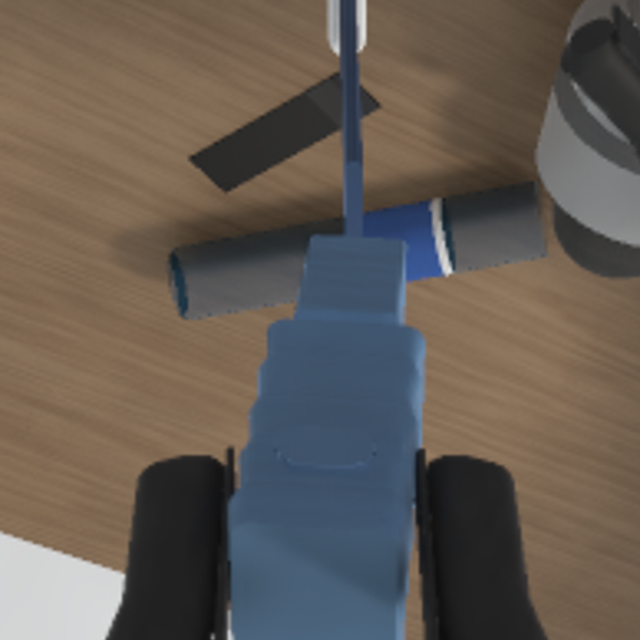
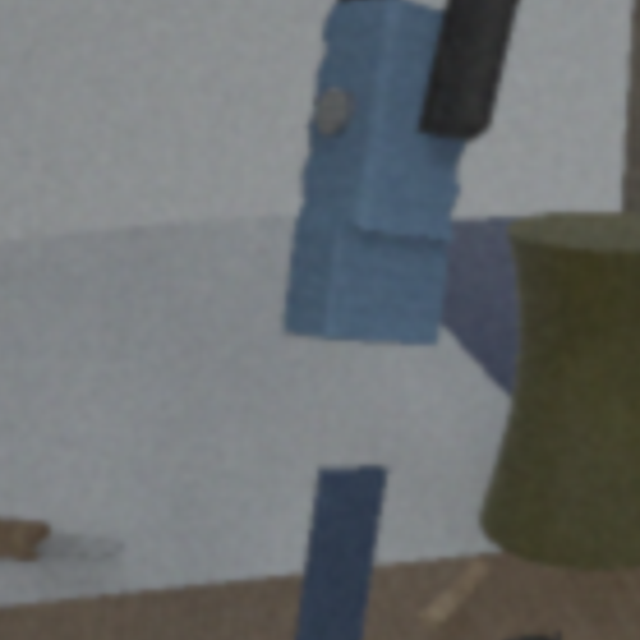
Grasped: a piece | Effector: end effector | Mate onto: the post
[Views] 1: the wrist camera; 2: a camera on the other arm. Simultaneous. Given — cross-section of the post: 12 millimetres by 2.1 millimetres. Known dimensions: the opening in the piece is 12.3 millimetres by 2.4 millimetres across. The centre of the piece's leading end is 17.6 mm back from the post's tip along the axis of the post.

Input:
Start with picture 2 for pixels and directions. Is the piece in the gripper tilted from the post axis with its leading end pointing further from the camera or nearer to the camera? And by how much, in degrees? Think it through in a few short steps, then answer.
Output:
If it were straight, the piece would be seen about 83° from end-on
It's seen about 87° from end-on
Its rear end leans 87 - 83 = 4° further from the camera, so its leading end points nearer to the camera
Answer: nearer, 4°
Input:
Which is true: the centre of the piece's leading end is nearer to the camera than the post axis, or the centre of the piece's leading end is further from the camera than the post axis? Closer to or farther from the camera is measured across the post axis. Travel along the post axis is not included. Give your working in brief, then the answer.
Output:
Picture 2: leading end at x=361, y=339, post at x=354, y=468
Picture 1: leading end at x=357, y=318, post at x=353, y=210
Let g be the gap along the axis, d the offset away from picture 2's camera, and s the offset to the right in picture 2
s ≈ -2.0 mm
In picture 2 it looks 16.8 mm out along the axis: 0.98 g + 0.22 d = 16.8
In picture 1 it looks 0.0 mm across the axis (right is positive): -0.73 d + 0.68 s = 0.0
Solving: g = 17.6 mm, d = -1.9 mm
Answer: nearer
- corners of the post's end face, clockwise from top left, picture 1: x=344, y=162, x=363, y=162, x=363, y=256, x=344, y=256
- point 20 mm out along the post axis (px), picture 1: x=357, y=309
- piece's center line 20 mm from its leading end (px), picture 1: x=339, y=434
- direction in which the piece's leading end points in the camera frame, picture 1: [0.11, -0.54, 0.84]
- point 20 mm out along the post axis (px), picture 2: x=379, y=323
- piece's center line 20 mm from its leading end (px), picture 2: x=379, y=188
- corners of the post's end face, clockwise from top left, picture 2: x=316, y=467, x=381, y=465, x=391, y=469, x=325, y=472
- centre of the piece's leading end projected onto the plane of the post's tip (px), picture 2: x=339, y=469
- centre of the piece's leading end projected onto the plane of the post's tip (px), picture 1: x=354, y=231
